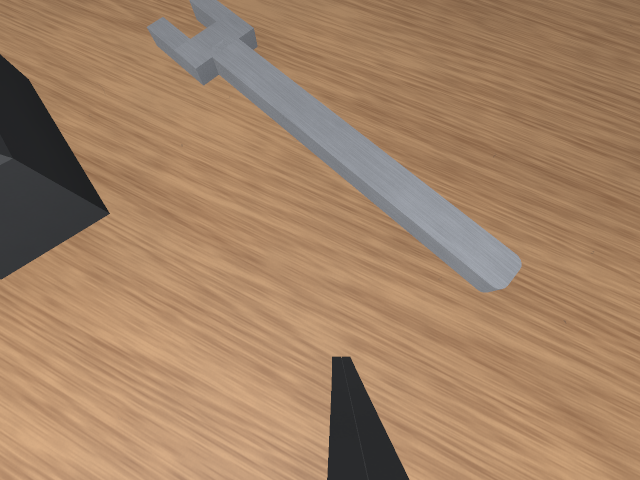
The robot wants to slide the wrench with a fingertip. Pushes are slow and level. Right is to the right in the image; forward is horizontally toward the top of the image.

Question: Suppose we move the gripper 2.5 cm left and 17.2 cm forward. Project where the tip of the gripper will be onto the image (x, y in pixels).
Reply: [293, 61]

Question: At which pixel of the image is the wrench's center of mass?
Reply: [303, 117]

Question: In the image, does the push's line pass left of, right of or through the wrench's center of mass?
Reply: Through it

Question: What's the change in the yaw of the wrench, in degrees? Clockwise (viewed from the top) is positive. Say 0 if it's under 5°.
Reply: 0

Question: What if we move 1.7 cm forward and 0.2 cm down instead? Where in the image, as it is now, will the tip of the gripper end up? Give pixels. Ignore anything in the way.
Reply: [339, 330]
